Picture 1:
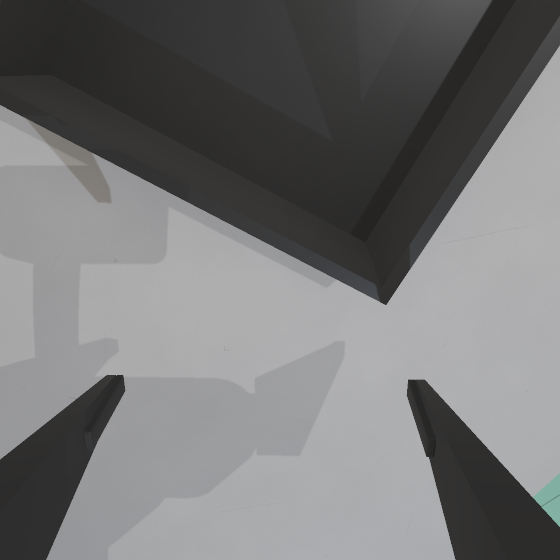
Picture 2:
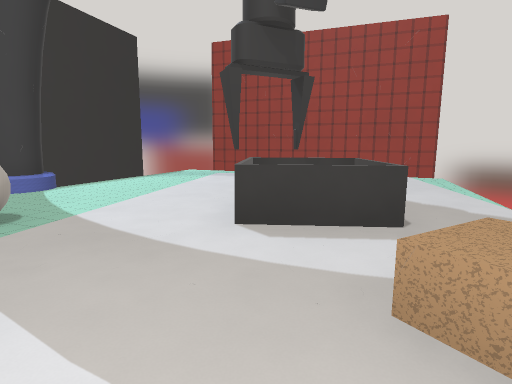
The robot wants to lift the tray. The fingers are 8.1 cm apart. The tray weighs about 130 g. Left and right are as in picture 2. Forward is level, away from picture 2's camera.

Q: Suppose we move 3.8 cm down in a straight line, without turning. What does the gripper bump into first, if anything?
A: Nothing
